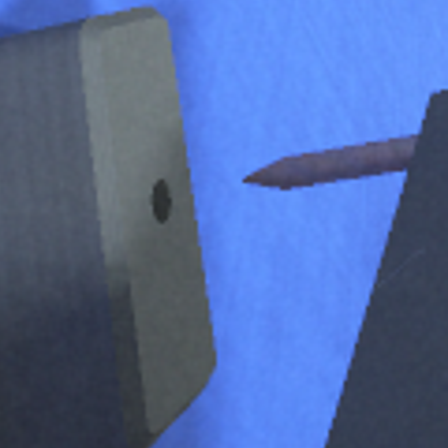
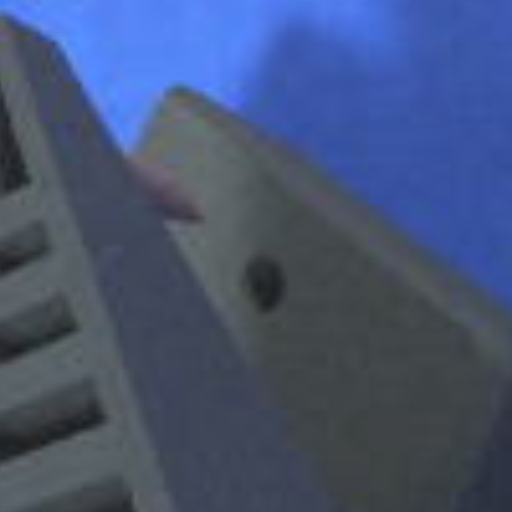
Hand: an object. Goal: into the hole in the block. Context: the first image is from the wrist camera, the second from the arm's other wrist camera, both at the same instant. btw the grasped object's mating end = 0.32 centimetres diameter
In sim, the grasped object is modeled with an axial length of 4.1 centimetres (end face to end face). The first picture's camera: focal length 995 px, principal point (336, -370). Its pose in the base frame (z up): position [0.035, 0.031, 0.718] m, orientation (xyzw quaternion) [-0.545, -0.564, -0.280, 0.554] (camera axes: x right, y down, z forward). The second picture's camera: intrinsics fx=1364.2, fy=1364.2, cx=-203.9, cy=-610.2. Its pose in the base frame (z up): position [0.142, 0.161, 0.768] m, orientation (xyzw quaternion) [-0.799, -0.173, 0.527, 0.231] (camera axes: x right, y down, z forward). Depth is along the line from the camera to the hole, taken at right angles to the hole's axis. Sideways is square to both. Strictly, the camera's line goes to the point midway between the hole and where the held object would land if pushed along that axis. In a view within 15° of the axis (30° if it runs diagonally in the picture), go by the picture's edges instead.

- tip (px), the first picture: (243, 180)
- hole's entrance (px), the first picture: (161, 201)
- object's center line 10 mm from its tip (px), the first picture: (329, 166)
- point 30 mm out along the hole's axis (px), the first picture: (422, 155)
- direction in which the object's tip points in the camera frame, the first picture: [-0.94, 0.26, 0.20]
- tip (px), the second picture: (203, 220)
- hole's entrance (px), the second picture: (262, 283)
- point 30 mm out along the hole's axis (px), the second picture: (9, 154)
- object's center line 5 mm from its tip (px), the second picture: (164, 197)
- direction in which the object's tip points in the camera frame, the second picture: [0.74, 0.58, 0.34]
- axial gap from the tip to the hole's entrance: 0.9 cm
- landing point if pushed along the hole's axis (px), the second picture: (272, 256)
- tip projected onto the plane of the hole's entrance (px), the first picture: (170, 193)
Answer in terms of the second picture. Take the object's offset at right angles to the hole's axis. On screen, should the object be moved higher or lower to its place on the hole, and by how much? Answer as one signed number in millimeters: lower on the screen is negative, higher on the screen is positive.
-2 mm
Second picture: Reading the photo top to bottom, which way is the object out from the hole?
Toward the top
